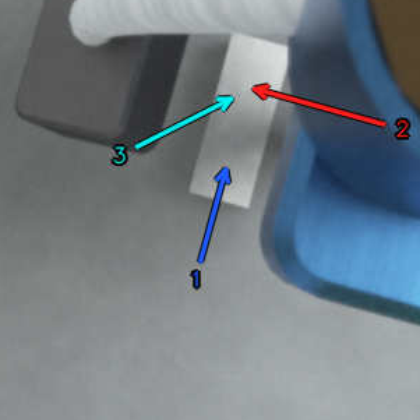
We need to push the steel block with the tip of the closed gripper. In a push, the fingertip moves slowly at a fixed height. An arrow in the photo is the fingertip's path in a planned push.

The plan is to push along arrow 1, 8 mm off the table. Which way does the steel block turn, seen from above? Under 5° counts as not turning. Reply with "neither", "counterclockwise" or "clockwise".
neither
